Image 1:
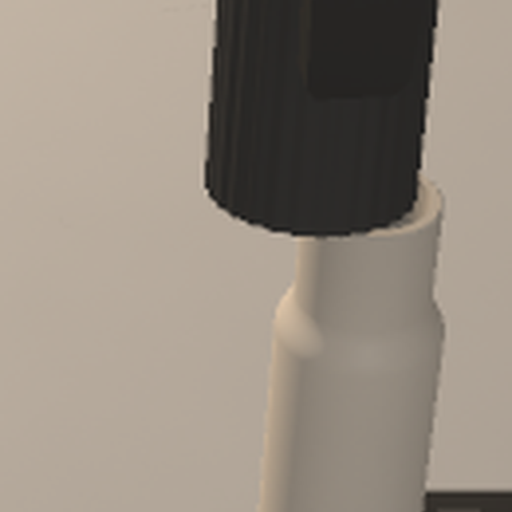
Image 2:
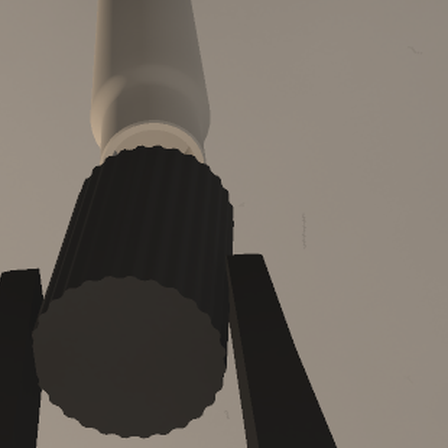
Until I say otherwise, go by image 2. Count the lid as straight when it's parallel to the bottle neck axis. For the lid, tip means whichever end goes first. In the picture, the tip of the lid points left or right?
right
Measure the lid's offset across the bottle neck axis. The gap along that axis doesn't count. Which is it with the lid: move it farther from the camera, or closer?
Move it closer to the camera, 6 mm.
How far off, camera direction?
6 mm too far from the camera.
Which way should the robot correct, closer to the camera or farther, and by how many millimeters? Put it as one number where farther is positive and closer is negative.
-6 mm
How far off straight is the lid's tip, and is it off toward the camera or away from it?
2°, away from the camera
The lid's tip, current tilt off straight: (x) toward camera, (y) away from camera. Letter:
y
